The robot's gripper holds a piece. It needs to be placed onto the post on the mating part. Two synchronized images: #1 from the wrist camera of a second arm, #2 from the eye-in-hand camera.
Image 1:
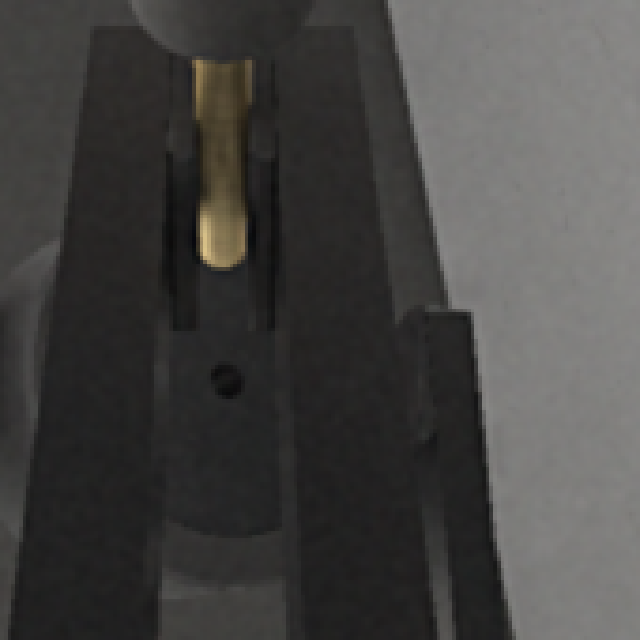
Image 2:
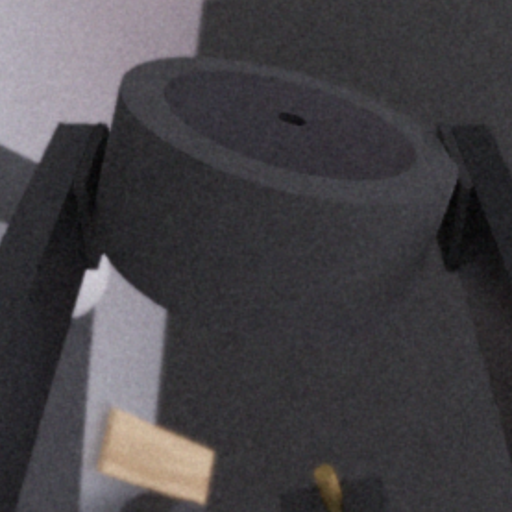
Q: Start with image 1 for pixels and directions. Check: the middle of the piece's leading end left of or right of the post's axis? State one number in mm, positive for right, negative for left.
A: 0
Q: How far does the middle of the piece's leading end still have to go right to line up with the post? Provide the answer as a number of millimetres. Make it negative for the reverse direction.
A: 0
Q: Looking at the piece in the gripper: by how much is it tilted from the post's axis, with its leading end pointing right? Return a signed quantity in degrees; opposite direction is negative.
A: +28
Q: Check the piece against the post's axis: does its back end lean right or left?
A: left
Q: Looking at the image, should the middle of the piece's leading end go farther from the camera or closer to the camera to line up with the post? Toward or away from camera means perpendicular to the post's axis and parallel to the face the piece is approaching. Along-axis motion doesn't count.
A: closer
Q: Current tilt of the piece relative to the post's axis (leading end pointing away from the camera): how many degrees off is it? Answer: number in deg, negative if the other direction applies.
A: -5
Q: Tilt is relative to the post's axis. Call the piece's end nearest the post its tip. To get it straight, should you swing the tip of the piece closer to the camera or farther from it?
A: farther
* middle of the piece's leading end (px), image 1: (227, 380)
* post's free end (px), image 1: (222, 247)
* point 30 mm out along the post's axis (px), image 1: (222, 356)
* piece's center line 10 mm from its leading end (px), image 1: (187, 395)
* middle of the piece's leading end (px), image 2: (253, 248)
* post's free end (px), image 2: (324, 472)
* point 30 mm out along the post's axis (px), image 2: (288, 364)
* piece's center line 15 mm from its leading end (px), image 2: (279, 161)
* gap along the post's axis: 51 mm
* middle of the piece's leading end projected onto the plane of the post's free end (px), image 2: (320, 457)
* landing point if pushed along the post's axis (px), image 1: (228, 204)
